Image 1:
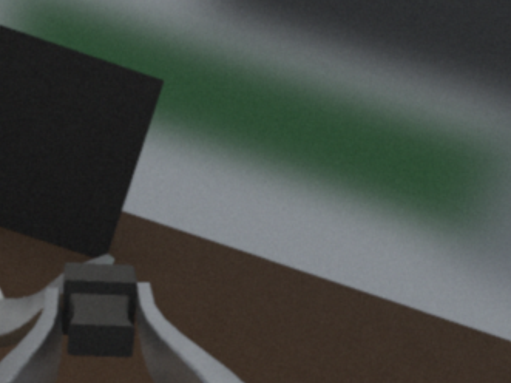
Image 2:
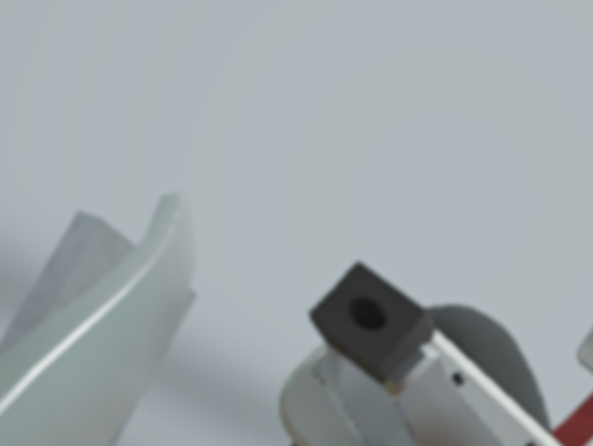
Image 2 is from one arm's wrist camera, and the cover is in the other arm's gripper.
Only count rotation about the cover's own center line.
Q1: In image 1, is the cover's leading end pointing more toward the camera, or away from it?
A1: away
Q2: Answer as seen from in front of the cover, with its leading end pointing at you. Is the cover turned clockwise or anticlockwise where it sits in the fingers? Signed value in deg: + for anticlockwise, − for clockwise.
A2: 6.4
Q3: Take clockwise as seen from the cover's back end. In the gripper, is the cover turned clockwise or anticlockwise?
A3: clockwise
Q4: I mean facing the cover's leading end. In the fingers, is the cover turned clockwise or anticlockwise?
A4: anticlockwise
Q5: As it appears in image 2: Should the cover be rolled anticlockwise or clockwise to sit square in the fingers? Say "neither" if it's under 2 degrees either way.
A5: clockwise
